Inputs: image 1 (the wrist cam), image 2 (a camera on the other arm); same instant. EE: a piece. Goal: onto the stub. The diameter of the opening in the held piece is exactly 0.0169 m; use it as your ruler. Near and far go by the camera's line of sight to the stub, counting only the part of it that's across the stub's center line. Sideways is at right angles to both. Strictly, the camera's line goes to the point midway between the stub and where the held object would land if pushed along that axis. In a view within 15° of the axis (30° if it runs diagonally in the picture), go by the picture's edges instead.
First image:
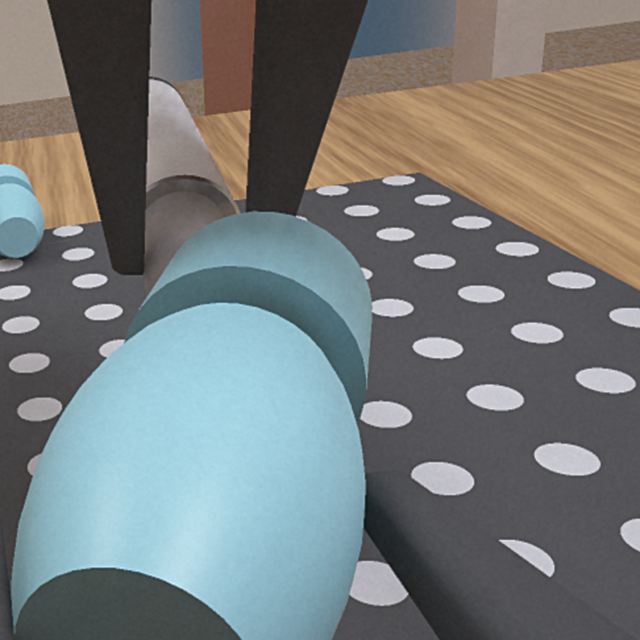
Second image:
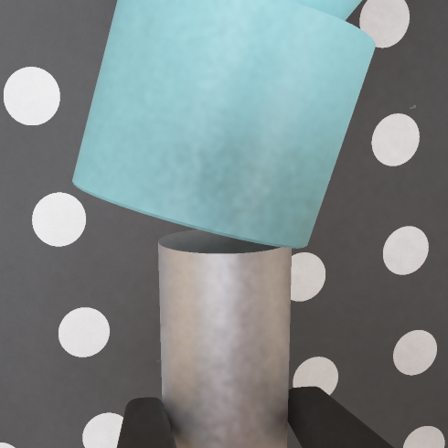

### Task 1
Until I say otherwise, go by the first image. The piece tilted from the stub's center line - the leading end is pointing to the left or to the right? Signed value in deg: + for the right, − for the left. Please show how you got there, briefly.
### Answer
Leading end at (262, 308)
50 mm back along its center line: (183, 533)
If it were straight, that would be at (376, 562)
The difference has a component of 171.6 px to the left
At about 12.54 px/mm, that's 171.6 / 12.54 = 13.7 mm
Its tail end leans asin(13.7 / 50) = 16° that way, so its leading end points to the right
Answer: 16
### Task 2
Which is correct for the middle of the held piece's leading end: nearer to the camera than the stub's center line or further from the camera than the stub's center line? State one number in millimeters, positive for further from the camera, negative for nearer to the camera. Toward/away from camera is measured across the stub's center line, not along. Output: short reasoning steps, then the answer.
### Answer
The first image: leading end at (262, 308), stub at (211, 330)
The second image: leading end at (186, 212), stub at (223, 239)
Let g be the gap along the axis, d the offset away from the first image's camera, and s the offset to the right in the first image
s ≈ 7.2 mm
In the first image it looks -1.0 mm out along the axis: 0.44 g + 0.89 d - 0.06 s = -1.0
In the second image it looks 3.1 mm out along the axis: 0.98 g + 0.16 d - 0.12 s = 3.1
Solving: g = 4.5 mm, d = -2.9 mm
Answer: -2.9
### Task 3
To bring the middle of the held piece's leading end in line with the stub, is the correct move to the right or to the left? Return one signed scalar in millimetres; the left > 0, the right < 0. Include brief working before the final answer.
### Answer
Leading end at (262, 308), stub at (211, 330)
Gap along the axis ≈ 4.5 mm
Pushed straight on, it lands at (256, 295)
Its miss has a component of 54.6 px to the right
Scale that way ≈ 7.6 px/mm
Offset = 54.6 / 7.6 = 7.2 mm
Answer: 7.2
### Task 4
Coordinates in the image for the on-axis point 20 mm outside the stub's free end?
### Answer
(233, 403)
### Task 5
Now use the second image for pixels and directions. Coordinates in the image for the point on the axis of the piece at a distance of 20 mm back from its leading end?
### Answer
(241, 27)
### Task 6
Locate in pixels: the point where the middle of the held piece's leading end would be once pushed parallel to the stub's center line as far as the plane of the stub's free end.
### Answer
(187, 251)
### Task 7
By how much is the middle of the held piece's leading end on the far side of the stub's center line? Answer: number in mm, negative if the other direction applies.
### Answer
-6.5
